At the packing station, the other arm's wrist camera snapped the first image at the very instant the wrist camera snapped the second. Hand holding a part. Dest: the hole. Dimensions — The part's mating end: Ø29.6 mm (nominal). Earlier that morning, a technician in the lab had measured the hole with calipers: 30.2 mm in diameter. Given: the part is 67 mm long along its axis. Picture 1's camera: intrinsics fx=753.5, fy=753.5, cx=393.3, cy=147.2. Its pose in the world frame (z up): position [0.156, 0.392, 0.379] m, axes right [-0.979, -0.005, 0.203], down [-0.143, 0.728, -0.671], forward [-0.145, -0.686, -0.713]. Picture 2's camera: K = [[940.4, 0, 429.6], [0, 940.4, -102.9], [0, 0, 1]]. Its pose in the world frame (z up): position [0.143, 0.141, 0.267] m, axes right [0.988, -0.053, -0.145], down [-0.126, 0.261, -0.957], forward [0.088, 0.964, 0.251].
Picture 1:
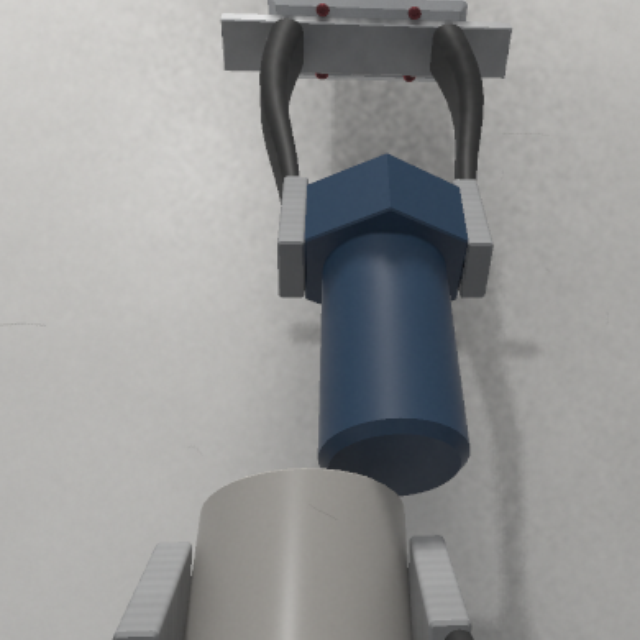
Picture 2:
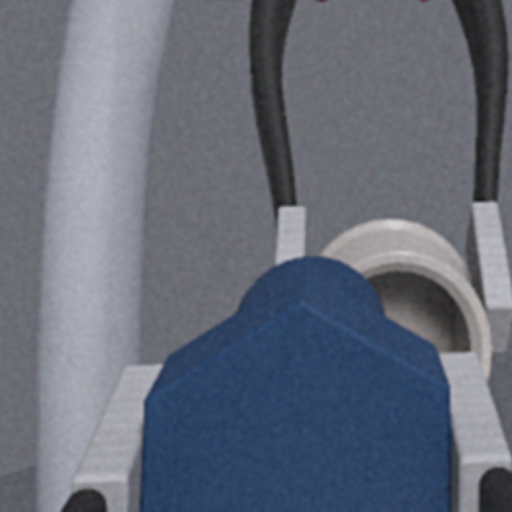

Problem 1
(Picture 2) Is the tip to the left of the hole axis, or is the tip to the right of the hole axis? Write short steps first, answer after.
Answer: Tip at (310, 334), hole at (397, 352)
Gap along the axis ≈ 6.1 mm
Pushed straight in, it lands at (310, 325)
Its miss has a component of 84.4 px to the left
Scale that way ≈ 5.09 px/mm
Offset = 84.4 / 5.09 = 16.6 mm
Answer: left
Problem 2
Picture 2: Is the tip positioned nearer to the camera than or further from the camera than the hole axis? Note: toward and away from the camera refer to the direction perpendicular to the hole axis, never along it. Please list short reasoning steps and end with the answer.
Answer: Picture 2: tip at (310, 334), hole at (397, 352)
Picture 1: tip at (395, 467), hole at (303, 514)
Let g be the gap along the axis, d the offset away from picture 2's camera, and s the offset to the right in picture 2
s ≈ -16.6 mm
In picture 2 it looks -7.4 mm out along the axis: 0.29 g + 0.95 d + 0.13 s = -7.4
In picture 1 it looks 7.9 mm out along the axis: 0.92 g - 0.39 d + 0.03 s = 7.9
Solving: g = 6.0 mm, d = -7.4 mm
Answer: nearer
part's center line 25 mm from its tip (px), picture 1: (388, 354)
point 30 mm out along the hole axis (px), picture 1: (308, 373)
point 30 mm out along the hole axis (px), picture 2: (409, 407)
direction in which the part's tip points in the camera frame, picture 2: [-0.10, 0.17, 0.98]
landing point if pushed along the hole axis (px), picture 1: (396, 499)
